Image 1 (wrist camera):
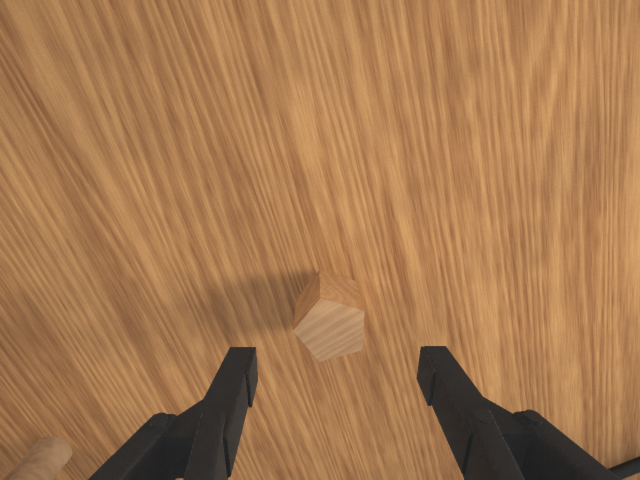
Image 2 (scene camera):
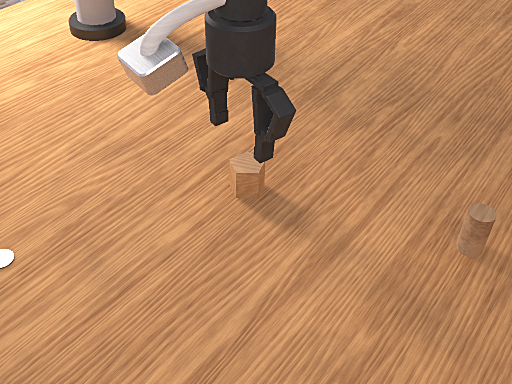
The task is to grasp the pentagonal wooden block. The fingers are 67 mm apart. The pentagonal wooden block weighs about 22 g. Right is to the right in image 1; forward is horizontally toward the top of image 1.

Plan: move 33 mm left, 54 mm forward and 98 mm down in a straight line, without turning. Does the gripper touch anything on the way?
Yes
